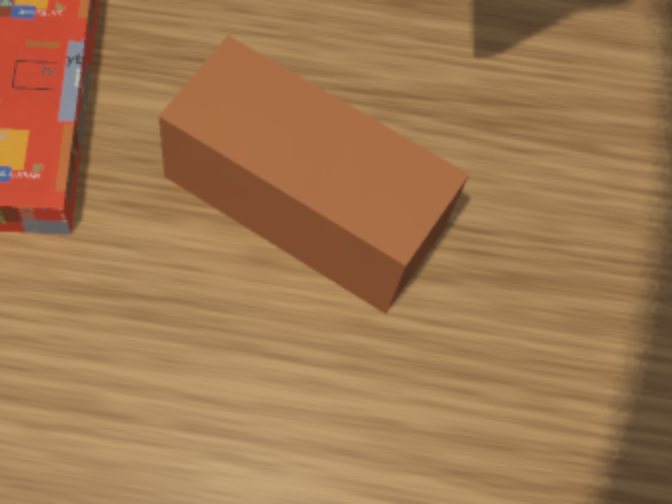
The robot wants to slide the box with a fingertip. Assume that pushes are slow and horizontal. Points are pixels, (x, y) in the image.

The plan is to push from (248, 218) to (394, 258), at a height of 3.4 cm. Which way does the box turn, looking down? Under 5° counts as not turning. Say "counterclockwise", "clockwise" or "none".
counterclockwise
